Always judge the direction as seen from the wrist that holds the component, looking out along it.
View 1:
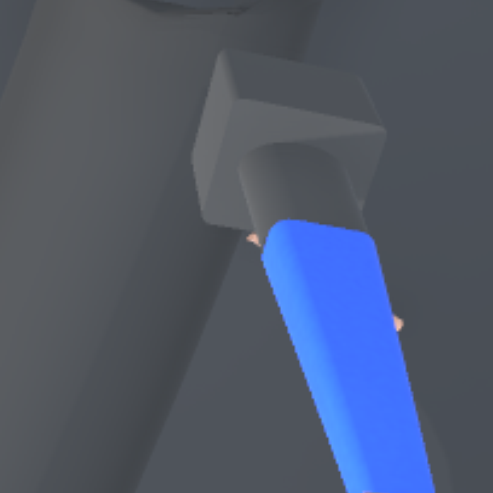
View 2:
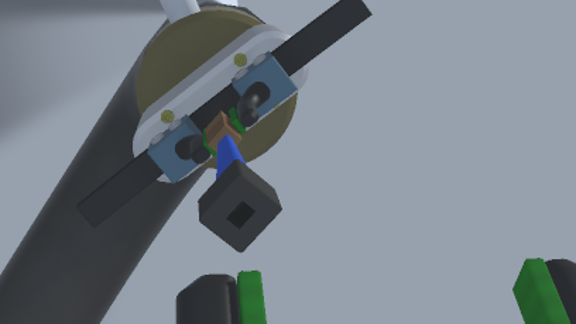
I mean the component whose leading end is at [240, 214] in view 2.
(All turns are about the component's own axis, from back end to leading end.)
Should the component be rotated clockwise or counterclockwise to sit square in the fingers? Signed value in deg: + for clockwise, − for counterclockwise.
-11
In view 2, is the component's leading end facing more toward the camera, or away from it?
toward
